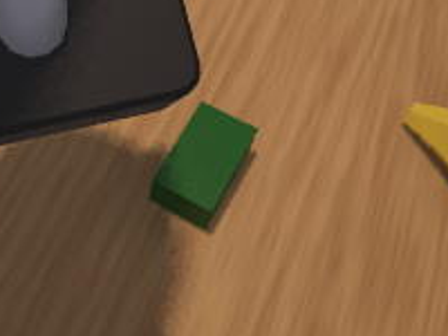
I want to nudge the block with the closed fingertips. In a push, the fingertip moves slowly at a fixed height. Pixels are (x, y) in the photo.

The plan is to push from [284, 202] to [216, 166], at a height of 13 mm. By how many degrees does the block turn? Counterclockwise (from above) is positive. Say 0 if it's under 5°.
0
